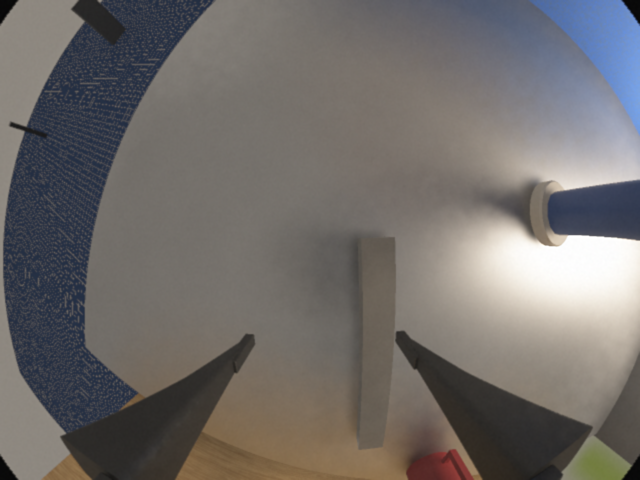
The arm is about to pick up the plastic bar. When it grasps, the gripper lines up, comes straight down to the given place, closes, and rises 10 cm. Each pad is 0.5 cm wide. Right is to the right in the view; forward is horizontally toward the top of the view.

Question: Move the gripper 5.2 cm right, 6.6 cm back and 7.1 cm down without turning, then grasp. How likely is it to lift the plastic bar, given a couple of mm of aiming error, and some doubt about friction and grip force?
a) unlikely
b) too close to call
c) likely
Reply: c

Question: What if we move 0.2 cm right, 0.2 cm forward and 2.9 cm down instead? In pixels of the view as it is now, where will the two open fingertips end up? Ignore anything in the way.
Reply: (267, 321) and (387, 318)

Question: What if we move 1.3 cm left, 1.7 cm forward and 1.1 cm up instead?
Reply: (227, 319) and (382, 318)

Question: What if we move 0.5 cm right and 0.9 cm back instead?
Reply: (263, 351) and (401, 347)
